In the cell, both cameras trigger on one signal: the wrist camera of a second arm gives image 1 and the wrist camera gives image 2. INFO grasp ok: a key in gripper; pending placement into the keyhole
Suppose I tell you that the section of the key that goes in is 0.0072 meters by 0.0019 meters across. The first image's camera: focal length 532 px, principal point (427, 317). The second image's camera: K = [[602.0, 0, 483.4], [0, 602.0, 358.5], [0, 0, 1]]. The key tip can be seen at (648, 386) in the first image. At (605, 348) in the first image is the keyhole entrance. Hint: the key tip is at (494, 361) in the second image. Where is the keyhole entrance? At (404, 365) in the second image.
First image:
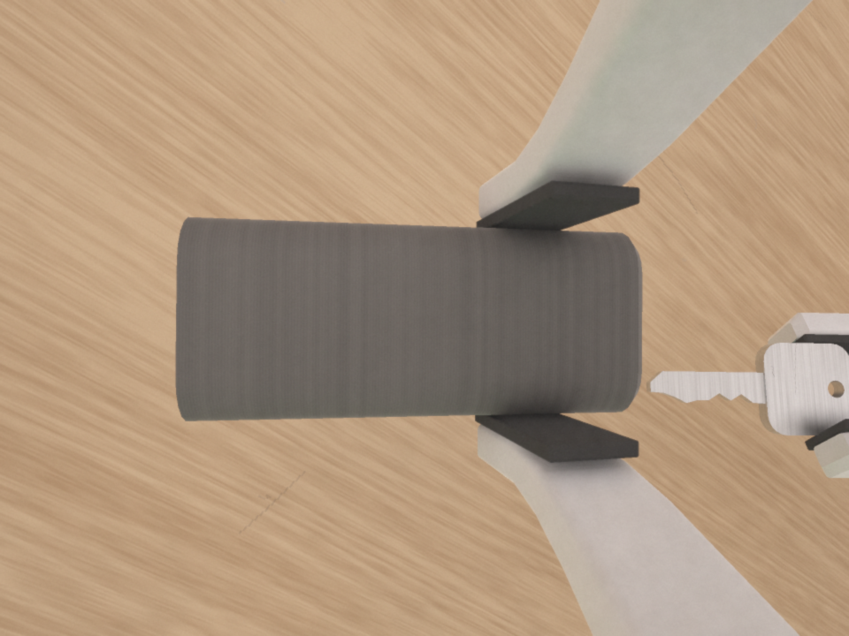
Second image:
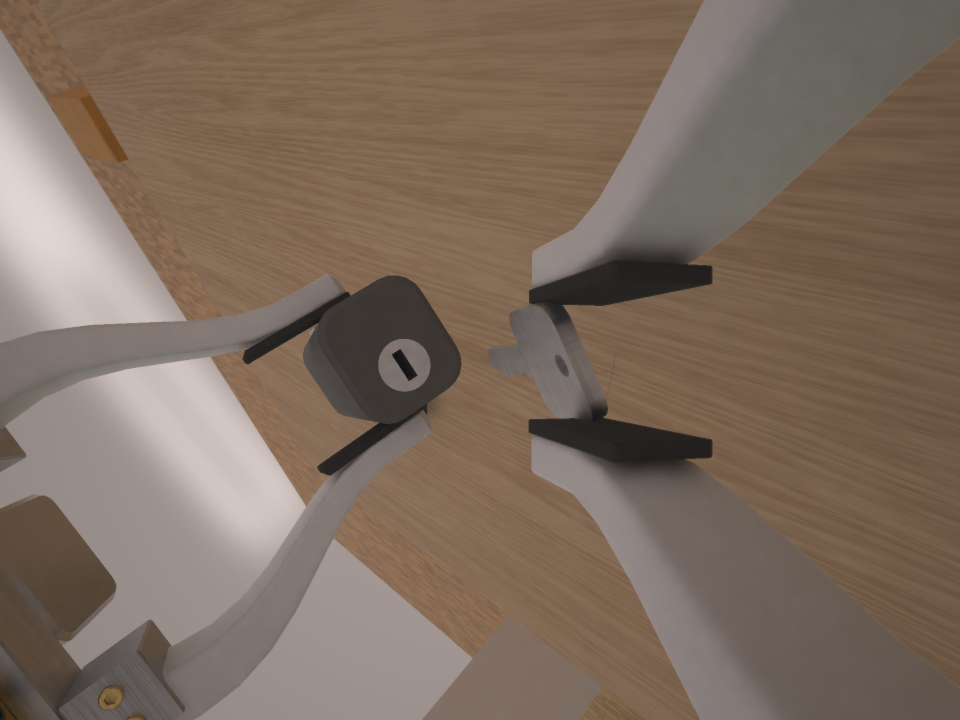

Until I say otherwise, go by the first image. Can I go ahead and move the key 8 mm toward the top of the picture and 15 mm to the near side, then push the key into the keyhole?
Not yet. Swing the key's back end 6° to the far side, pivoting on its tip. Turn it 8° counterclockwise, as seen from its back end. Then make that move, and guide it straight in.
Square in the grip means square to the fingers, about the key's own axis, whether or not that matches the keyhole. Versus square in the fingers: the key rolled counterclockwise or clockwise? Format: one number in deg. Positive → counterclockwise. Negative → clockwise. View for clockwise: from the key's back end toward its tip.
26
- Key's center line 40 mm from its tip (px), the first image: (815, 389)
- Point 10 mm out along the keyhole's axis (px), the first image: (652, 347)
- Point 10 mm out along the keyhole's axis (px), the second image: (413, 362)
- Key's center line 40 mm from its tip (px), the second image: (560, 361)
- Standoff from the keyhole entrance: 18 mm
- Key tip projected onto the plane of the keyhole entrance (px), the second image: (470, 366)
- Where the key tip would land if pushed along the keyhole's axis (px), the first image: (573, 387)
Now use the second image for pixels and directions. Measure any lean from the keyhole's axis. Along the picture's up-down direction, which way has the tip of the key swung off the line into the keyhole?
Upward
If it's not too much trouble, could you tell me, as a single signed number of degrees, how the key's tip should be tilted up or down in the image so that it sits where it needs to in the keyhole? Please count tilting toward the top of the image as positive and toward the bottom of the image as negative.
-3°
